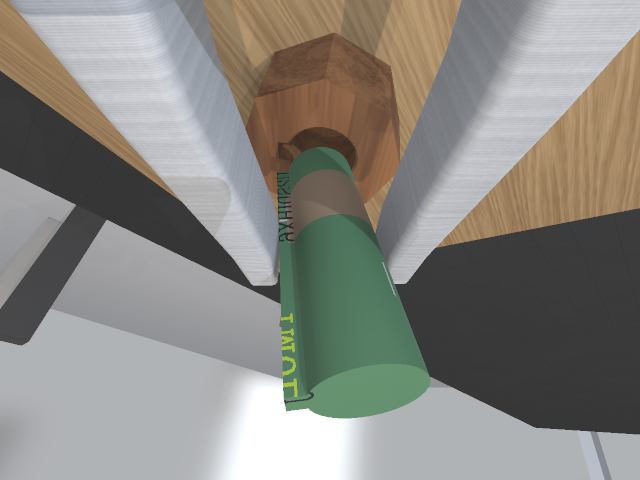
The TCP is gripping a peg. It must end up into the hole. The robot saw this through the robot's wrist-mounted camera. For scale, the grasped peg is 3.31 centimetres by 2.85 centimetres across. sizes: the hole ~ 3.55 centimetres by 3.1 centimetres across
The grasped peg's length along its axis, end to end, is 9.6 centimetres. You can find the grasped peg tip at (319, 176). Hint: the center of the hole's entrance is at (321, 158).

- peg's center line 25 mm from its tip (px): (326, 209)
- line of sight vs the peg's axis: 31 degrees
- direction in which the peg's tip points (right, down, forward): [-0.12, -0.66, 0.74]
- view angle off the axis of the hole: 42 degrees
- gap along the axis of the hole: 7 mm
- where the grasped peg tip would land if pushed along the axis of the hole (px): (321, 165)
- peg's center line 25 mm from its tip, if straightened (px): (311, 220)
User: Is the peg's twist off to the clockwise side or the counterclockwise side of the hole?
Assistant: counterclockwise
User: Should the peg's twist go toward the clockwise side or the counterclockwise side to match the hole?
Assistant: clockwise
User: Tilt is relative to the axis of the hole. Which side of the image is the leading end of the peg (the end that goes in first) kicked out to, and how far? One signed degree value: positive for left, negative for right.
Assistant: 12°
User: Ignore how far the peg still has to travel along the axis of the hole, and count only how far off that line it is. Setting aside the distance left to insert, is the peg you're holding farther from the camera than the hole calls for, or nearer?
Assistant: Farther
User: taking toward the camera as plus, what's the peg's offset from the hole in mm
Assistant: -5 mm
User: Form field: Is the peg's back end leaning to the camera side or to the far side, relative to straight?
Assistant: The back end leans 16° to the camera side.
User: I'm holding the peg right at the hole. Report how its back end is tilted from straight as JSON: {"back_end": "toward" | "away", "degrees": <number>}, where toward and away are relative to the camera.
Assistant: {"back_end": "toward", "degrees": 16}
